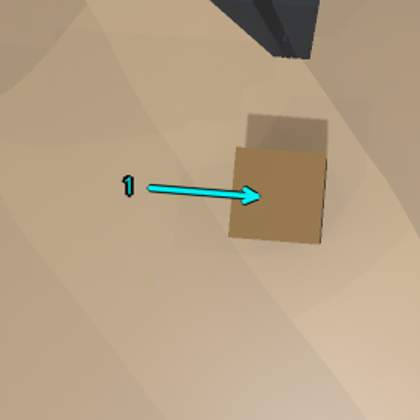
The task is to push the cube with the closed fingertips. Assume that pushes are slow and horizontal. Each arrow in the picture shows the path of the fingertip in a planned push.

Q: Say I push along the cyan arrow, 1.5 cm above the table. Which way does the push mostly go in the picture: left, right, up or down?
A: right

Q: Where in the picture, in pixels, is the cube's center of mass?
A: (281, 198)

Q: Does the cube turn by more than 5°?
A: No
